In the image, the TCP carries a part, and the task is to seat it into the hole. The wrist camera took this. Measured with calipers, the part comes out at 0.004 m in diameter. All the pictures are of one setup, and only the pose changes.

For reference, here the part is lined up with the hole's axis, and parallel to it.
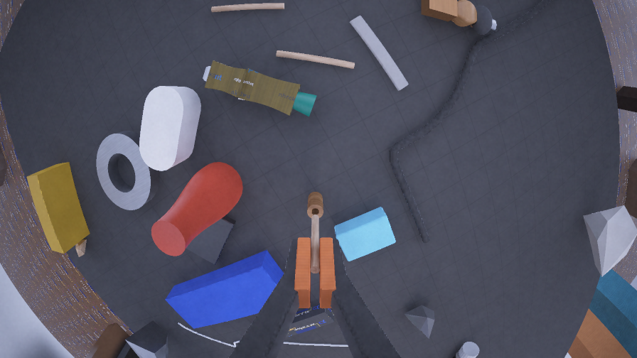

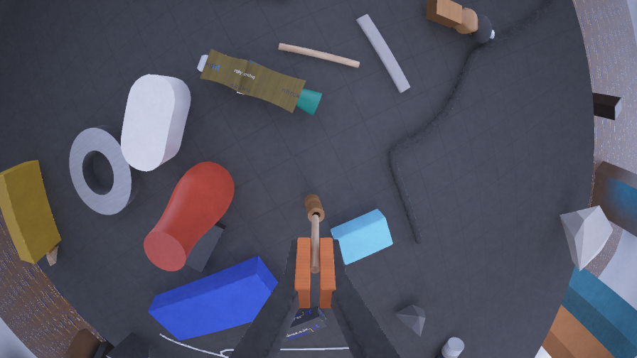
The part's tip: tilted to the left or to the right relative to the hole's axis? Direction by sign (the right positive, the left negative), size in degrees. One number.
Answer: 7
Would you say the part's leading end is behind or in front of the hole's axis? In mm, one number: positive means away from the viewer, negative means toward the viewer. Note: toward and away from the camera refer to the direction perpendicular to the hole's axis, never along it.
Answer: 1
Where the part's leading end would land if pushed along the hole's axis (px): (315, 217)
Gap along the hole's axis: 0 mm

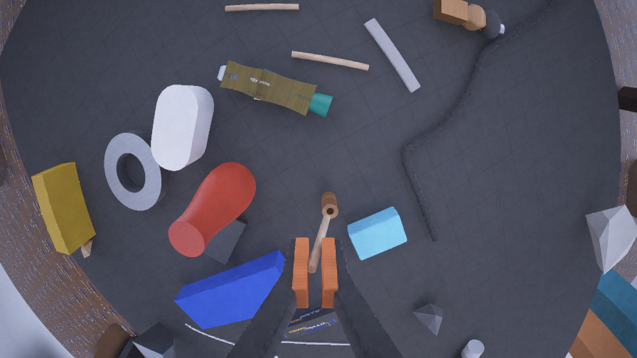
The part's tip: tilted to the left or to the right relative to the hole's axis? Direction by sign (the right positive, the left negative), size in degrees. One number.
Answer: 10
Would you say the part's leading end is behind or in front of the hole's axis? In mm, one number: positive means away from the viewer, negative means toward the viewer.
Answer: -1
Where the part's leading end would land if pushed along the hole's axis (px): (326, 210)
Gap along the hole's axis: 10 mm

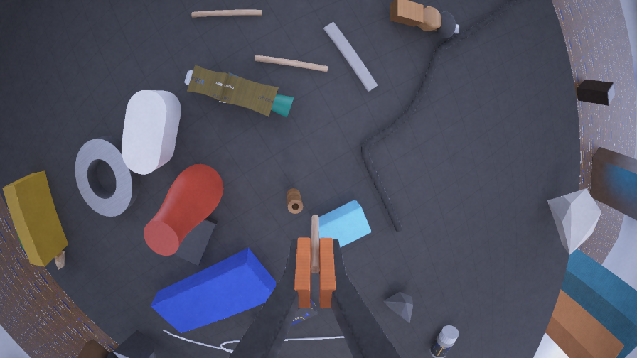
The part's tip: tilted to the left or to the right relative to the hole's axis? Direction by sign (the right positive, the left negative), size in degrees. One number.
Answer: 8
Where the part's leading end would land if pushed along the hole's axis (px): (311, 204)
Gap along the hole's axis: 19 mm

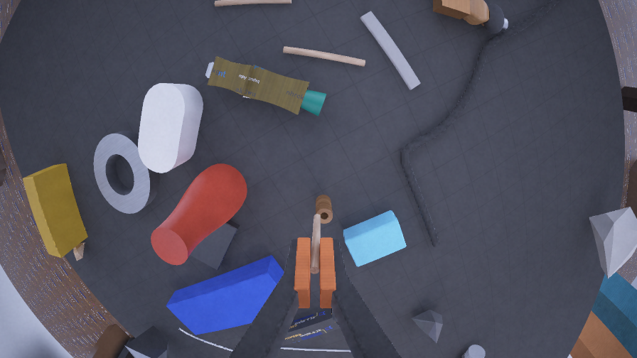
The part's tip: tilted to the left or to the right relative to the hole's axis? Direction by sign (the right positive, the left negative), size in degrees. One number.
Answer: 2
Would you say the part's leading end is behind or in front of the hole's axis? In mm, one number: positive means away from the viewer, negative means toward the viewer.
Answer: 0
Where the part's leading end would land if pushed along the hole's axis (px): (317, 216)
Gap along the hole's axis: 0 mm

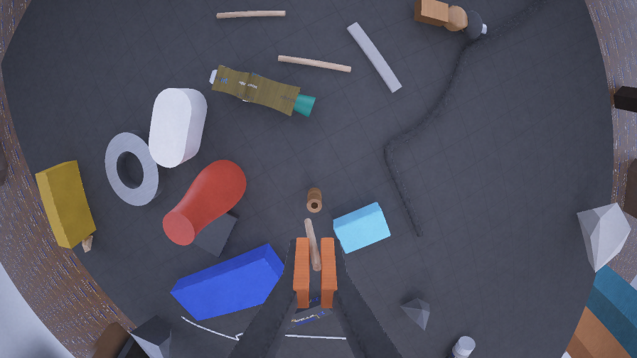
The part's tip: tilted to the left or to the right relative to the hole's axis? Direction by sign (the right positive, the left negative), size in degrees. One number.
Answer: -6
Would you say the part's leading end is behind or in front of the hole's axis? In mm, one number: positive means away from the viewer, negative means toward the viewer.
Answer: 1
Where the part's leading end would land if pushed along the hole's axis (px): (308, 207)
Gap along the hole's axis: 20 mm

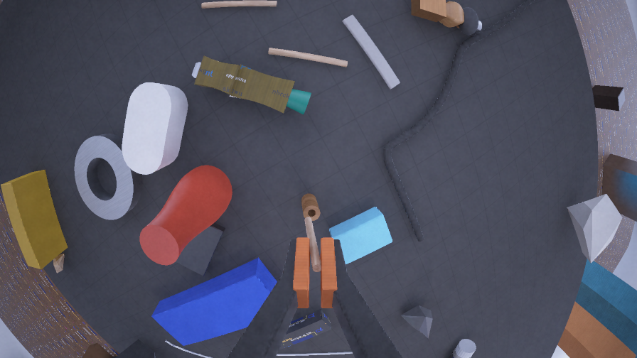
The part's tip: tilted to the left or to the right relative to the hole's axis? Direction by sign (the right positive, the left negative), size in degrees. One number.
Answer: 0
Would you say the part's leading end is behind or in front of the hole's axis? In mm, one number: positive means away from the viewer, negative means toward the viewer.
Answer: 3
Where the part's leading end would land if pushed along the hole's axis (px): (307, 218)
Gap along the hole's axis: 2 mm

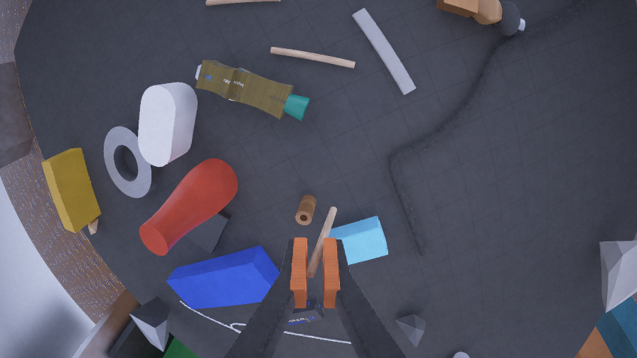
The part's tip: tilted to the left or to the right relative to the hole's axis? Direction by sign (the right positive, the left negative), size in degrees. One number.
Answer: 7
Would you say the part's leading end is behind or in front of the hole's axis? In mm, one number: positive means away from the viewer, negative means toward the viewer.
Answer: -12
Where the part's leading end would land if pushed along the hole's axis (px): (333, 207)
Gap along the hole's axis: 2 mm
